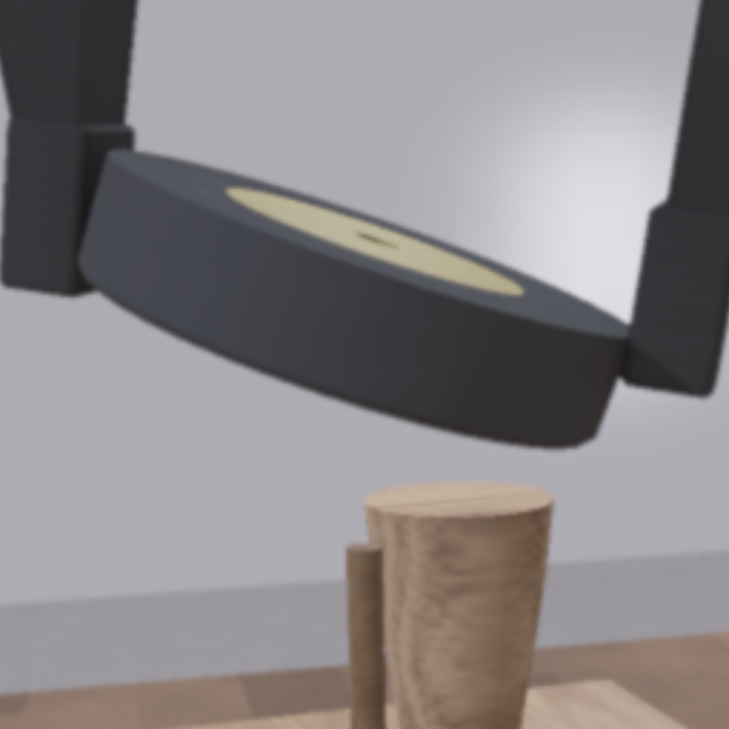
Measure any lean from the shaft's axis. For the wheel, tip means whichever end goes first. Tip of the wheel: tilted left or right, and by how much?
Left by 20°
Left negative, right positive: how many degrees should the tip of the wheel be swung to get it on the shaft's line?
20°
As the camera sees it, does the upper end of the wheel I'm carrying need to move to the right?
No
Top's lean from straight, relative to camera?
3° toward the camera.
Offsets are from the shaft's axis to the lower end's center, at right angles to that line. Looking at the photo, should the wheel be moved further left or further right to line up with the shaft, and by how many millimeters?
Further right, 2 mm
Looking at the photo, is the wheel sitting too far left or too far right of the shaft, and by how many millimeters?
Too far left, 2 mm
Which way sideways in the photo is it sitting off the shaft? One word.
left
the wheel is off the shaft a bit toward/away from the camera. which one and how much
toward, 6 mm
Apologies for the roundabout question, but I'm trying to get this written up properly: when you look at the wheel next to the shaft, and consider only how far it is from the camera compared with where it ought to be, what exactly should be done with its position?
Move it farther from the camera
